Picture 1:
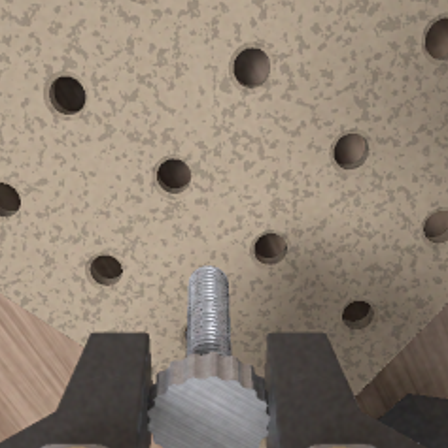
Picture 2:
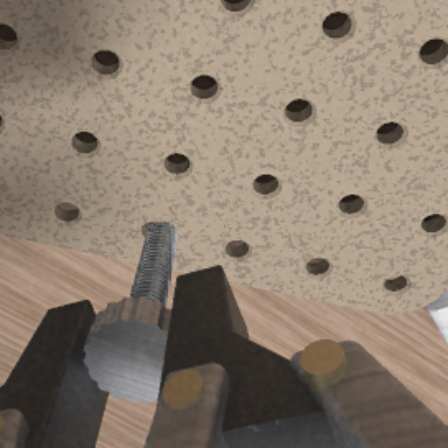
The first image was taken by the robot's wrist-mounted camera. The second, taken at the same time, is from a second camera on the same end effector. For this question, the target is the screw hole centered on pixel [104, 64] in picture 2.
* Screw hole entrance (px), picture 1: x=270, y=250
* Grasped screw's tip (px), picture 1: x=208, y=282
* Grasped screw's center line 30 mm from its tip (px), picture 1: x=208, y=423
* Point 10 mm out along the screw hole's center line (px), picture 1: x=273, y=265
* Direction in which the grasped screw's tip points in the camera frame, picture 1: [0.00, -0.66, 0.75]
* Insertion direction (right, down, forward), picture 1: [0.01, -0.49, 0.87]
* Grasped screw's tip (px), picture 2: x=162, y=234
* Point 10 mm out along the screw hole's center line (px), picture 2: x=99, y=85
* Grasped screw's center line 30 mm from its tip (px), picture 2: x=134, y=361
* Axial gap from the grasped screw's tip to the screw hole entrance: 5.2 cm
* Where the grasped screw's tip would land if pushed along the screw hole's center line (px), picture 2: x=170, y=86
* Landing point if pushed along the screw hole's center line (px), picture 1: x=211, y=195
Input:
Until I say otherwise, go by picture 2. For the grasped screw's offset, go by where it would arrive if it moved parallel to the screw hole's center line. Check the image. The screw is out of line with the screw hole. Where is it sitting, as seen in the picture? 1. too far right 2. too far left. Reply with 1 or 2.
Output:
1
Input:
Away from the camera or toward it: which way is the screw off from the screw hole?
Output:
away
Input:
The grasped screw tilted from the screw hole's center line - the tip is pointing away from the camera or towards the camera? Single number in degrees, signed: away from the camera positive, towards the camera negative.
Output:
10
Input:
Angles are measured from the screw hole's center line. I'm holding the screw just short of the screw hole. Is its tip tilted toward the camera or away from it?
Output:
Away from the camera.
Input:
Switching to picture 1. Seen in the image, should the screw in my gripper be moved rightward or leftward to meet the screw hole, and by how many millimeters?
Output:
Rightward, 11 mm
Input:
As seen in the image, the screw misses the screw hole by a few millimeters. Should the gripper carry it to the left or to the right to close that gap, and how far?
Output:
To the right, 11 mm
